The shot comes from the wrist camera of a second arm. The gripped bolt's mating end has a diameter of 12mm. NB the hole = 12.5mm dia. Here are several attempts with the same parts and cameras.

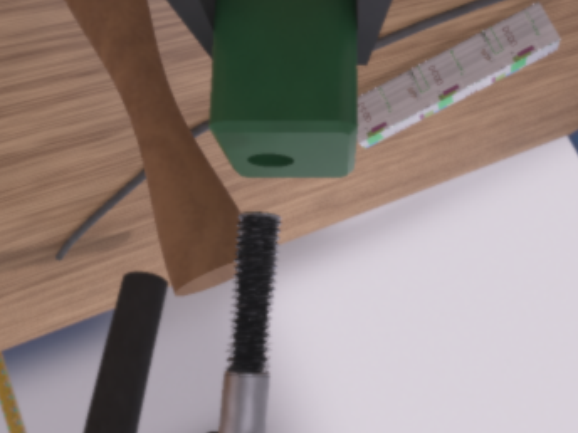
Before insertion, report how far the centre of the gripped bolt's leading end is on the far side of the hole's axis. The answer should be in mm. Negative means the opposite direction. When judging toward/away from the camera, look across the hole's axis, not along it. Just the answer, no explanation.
5.0

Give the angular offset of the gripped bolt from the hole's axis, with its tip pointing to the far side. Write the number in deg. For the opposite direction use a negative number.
-2

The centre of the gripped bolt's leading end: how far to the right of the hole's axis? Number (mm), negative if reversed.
-2.3

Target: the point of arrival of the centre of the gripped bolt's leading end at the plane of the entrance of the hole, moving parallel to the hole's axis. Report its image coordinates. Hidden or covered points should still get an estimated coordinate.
(261, 165)

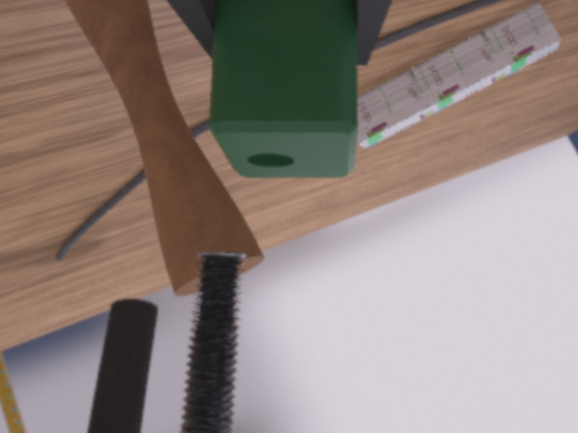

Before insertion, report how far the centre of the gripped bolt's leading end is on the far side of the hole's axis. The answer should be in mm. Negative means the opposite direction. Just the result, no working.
-9.5

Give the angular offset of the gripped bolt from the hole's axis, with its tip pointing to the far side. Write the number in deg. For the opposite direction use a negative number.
-5

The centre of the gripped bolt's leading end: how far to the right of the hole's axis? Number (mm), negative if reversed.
-11.3

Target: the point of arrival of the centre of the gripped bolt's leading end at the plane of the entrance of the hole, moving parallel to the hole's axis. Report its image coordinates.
(226, 147)

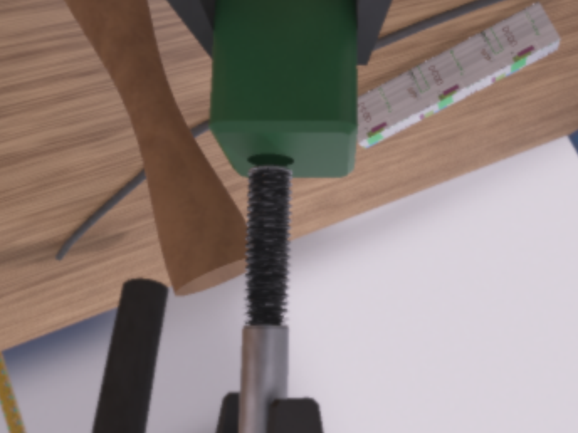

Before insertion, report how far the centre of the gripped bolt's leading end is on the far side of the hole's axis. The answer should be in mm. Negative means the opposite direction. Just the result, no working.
0.0

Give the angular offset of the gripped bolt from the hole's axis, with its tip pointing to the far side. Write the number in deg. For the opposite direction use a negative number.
0

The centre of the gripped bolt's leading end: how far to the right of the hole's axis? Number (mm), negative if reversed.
0.0

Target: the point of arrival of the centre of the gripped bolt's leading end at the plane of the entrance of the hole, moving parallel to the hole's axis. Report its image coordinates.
(270, 160)

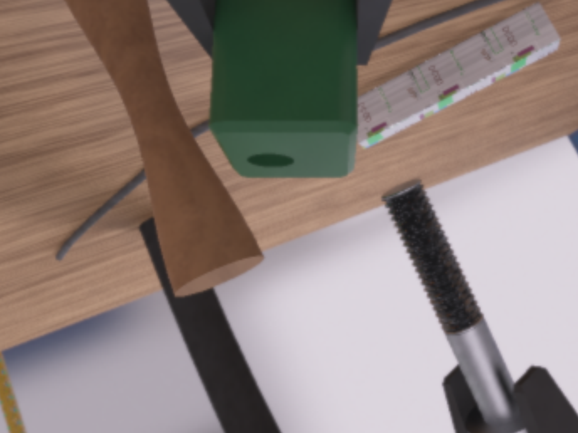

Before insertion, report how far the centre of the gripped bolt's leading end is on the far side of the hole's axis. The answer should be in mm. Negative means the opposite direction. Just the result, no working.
-0.5

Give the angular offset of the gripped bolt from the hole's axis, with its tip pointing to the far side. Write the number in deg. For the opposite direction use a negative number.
-21

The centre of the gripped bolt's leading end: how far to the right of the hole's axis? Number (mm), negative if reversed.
34.1

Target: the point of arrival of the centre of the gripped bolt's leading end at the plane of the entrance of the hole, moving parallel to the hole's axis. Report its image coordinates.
(399, 160)

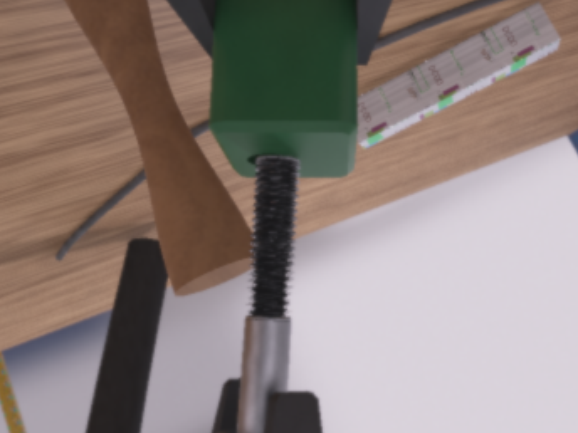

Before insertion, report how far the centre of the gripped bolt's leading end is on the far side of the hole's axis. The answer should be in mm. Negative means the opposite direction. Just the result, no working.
-3.5

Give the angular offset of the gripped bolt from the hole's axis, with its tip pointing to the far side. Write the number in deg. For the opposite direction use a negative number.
-4

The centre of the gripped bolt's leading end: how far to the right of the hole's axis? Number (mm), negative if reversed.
2.0

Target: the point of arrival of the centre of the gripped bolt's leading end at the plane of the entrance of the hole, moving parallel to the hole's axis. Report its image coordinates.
(278, 157)

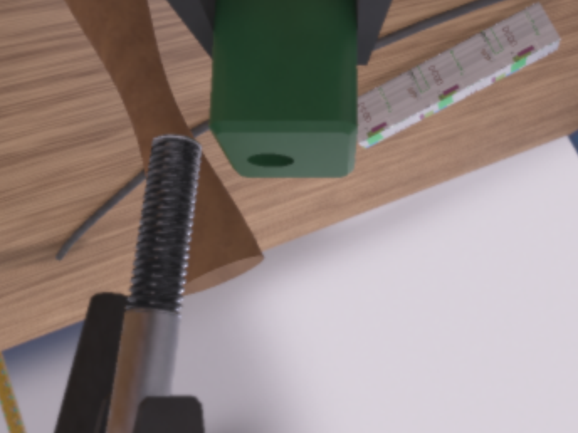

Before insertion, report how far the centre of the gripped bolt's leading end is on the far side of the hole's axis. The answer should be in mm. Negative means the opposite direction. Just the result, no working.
-13.3

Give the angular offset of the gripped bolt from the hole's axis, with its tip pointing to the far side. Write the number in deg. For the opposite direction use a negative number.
7

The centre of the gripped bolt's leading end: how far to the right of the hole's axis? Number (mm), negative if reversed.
-23.1

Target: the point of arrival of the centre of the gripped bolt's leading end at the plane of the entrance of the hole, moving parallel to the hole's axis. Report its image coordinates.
(177, 139)

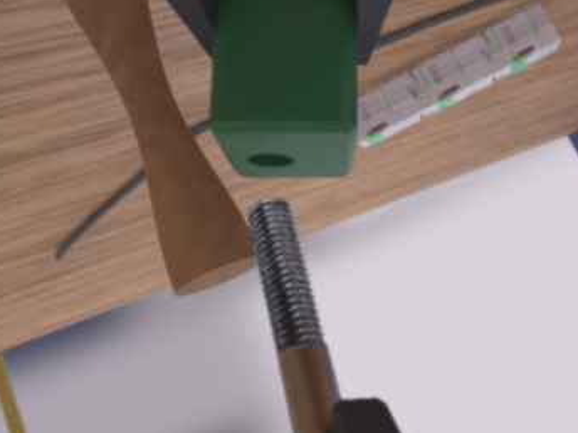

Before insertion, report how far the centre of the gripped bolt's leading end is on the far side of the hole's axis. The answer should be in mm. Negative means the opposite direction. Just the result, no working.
0.0

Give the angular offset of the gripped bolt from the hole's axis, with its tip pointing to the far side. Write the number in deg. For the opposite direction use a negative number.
25

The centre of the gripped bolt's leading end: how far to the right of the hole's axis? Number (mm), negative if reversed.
0.0

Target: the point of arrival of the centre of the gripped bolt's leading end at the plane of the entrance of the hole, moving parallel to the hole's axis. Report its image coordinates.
(270, 160)

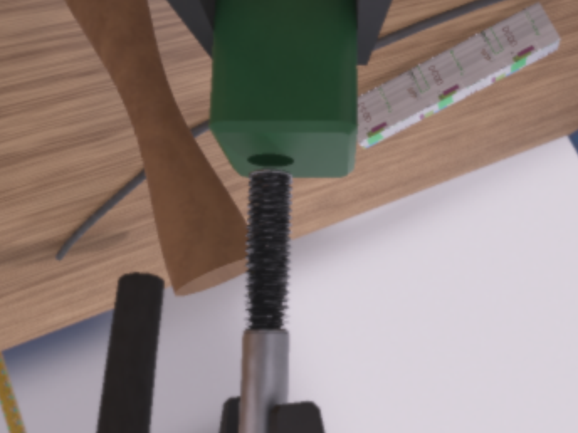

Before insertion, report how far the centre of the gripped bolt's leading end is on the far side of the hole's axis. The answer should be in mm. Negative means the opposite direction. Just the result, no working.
0.1

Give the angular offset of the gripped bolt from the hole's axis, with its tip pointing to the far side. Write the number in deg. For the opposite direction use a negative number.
0

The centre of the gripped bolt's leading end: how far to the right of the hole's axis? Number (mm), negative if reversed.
0.1

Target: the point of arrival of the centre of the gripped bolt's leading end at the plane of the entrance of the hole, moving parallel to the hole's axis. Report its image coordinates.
(271, 160)
